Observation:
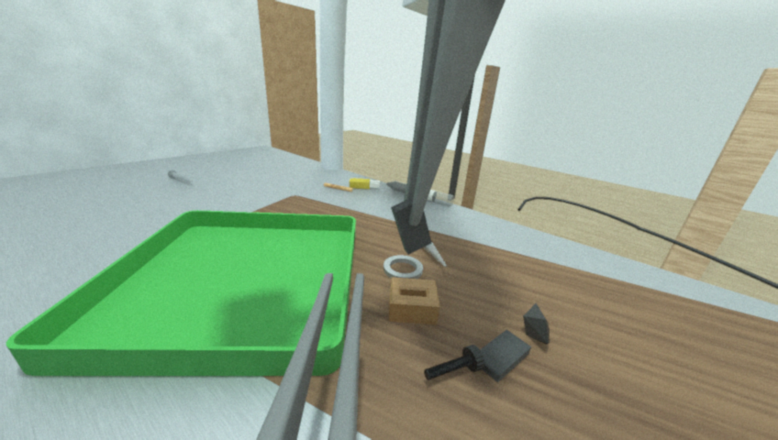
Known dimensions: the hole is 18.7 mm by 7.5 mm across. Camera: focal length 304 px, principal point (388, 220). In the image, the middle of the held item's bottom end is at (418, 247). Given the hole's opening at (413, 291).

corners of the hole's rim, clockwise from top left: (400, 287), (426, 289), (427, 295), (400, 293)
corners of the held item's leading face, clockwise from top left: (405, 250), (426, 240), (430, 244), (409, 254)
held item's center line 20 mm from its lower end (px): (411, 224)
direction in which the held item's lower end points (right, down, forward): [0.26, 0.78, 0.57]
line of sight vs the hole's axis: 52.5 deg
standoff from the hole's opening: 37 mm
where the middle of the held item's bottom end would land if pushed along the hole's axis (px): (412, 291)
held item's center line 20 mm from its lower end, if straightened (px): (421, 220)
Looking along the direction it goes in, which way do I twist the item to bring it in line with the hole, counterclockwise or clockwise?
Twist it 23.1° clockwise.
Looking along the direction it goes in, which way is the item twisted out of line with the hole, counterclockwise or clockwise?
It's twisted 23.1° counterclockwise out of line.
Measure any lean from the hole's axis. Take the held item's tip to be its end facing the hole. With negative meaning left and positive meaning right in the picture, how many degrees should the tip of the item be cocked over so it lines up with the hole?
-16.8°
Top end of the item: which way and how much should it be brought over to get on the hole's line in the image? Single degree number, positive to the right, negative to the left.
16.8°
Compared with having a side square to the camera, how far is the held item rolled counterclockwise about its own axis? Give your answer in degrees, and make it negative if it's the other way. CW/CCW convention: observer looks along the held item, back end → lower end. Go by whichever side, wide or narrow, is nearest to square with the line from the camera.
16.4
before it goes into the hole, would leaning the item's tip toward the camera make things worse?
no
